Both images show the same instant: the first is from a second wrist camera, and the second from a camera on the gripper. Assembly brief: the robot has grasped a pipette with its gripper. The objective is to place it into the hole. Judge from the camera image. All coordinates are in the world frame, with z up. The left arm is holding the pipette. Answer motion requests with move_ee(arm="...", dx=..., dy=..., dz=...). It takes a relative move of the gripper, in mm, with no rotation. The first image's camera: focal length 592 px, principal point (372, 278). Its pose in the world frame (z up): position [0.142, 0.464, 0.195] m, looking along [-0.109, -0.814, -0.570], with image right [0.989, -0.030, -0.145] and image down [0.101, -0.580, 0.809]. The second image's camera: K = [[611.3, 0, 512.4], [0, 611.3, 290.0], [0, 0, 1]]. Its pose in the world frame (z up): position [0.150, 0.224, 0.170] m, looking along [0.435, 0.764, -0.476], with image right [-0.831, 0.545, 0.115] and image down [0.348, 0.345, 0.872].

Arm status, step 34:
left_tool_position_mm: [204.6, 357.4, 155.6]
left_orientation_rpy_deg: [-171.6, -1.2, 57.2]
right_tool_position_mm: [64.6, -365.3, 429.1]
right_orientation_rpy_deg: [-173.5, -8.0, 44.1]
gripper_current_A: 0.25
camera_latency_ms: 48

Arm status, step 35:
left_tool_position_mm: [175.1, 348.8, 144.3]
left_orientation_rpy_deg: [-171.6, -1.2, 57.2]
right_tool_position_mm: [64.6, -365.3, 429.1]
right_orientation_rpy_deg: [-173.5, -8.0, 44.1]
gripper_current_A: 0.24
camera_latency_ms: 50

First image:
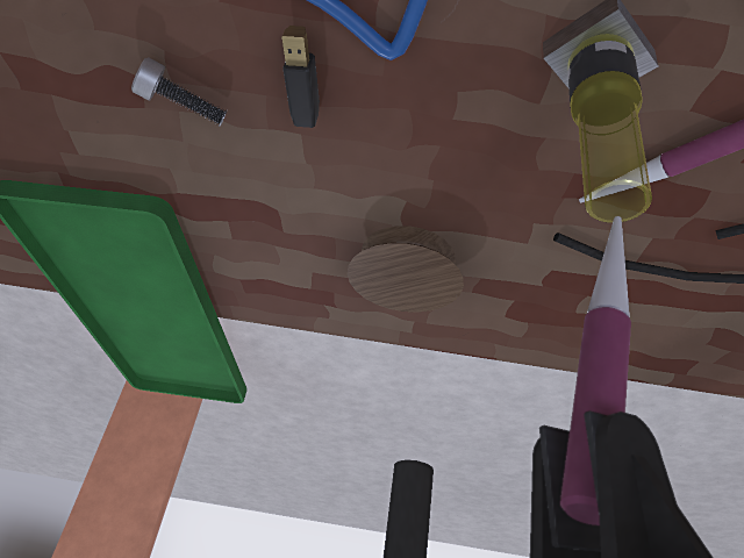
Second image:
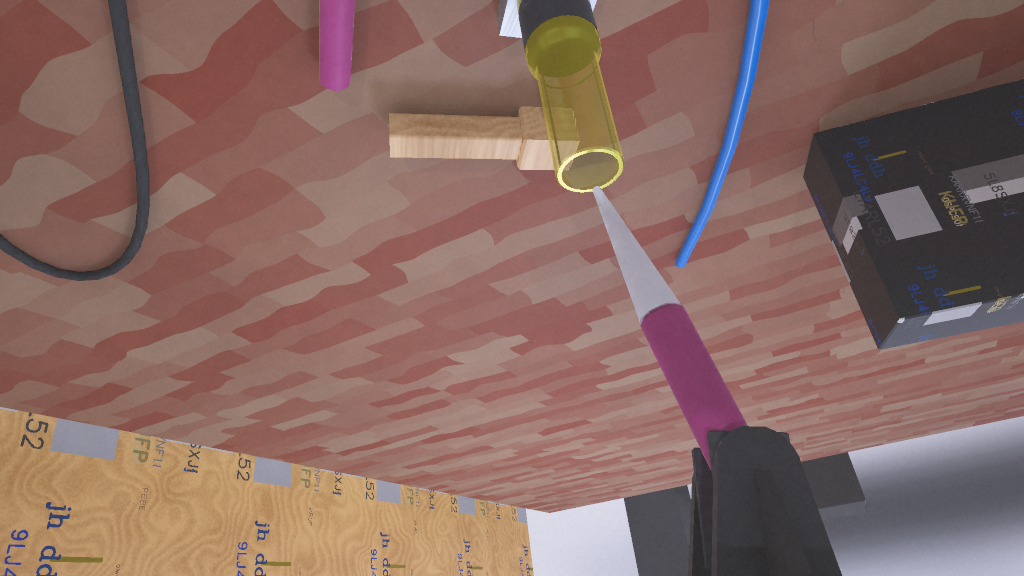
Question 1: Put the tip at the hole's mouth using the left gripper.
move_ee(arm="left", dx=0.5, dy=0.2, dz=-5.7)
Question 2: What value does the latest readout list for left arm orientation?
[-171.6, -1.2, 57.2]
